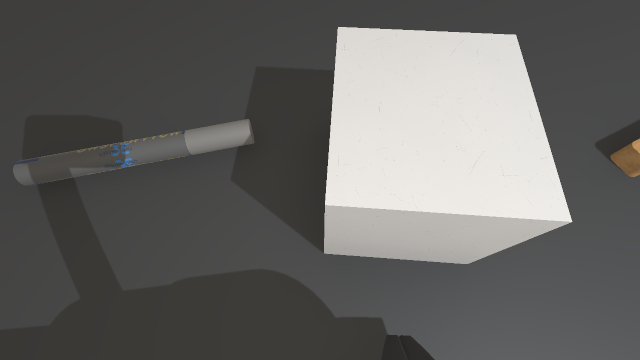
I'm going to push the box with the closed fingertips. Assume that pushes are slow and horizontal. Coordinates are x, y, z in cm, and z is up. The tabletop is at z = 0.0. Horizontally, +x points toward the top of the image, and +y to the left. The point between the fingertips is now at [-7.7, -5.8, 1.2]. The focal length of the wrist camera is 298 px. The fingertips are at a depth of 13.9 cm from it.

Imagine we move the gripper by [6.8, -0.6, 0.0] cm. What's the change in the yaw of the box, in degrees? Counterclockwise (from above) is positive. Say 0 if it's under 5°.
0
